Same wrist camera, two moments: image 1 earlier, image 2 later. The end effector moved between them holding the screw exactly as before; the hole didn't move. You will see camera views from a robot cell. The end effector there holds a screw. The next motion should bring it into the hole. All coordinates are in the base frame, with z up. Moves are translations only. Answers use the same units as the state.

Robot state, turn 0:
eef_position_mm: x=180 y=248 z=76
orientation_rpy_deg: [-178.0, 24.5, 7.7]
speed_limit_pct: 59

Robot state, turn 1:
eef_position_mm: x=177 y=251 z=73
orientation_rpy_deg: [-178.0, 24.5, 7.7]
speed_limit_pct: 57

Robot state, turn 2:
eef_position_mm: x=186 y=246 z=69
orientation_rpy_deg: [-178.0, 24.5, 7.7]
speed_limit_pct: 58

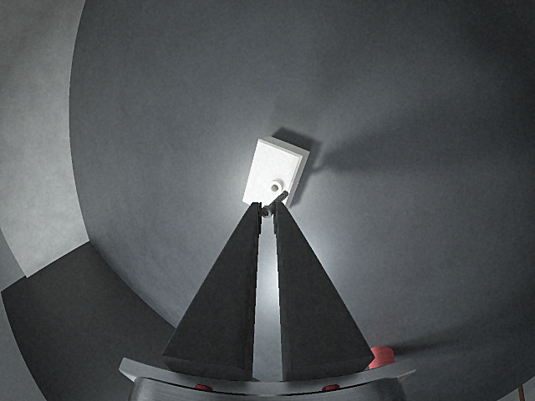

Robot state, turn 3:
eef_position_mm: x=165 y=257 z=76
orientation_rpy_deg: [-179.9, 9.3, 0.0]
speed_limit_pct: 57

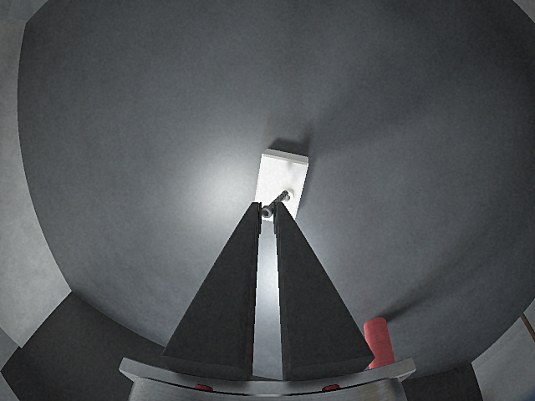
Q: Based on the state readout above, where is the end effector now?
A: x=165 y=257 z=76

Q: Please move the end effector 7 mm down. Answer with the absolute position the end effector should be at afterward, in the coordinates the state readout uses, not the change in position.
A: x=165 y=257 z=69

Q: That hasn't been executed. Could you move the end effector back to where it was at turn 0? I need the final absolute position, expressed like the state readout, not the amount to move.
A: x=180 y=248 z=76

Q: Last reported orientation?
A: [-179.9, 9.3, 0.0]
